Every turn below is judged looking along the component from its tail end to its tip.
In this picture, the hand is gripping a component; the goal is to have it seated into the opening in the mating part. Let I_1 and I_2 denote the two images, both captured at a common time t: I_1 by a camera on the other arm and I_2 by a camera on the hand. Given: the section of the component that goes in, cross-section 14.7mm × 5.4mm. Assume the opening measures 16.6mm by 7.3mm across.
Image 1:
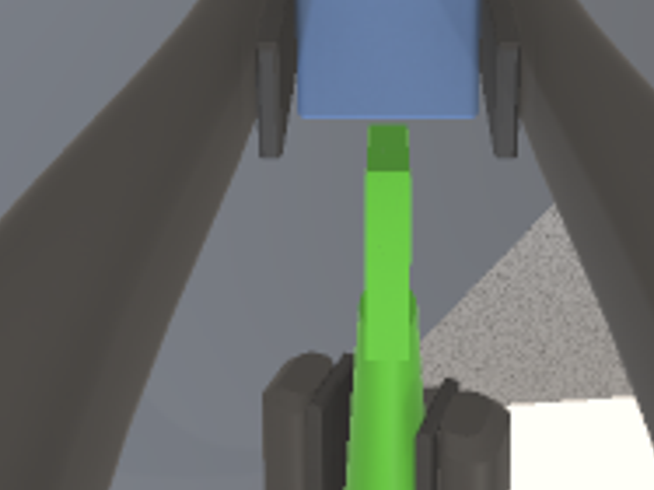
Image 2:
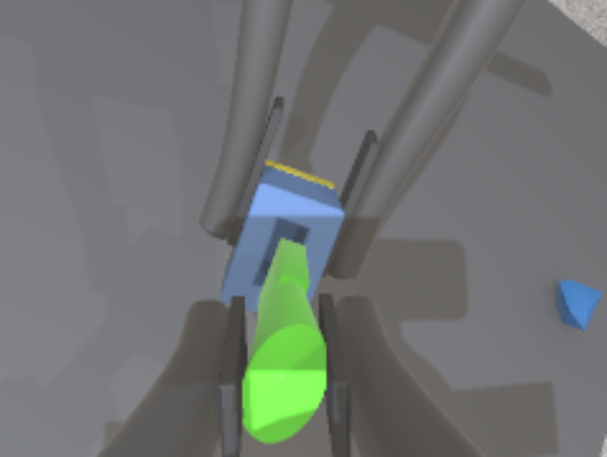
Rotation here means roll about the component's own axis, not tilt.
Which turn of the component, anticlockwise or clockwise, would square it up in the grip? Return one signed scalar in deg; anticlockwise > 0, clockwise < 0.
21
